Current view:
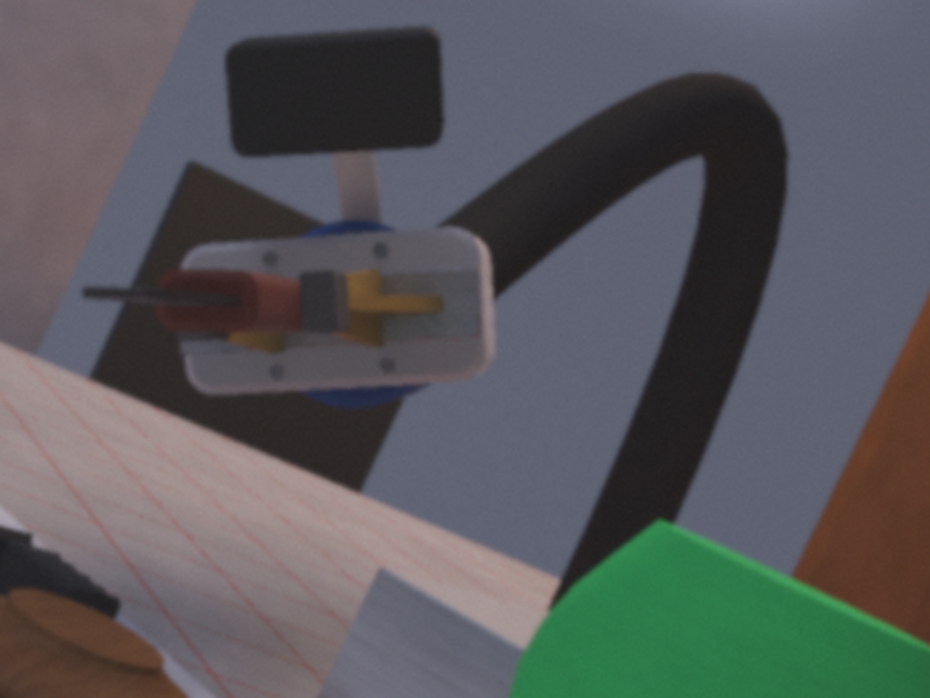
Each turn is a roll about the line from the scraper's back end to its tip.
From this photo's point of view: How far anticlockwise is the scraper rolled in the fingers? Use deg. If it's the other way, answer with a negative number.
-5
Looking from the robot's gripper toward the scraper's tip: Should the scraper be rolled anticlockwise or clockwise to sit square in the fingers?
clockwise
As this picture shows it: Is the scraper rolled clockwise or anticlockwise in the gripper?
clockwise
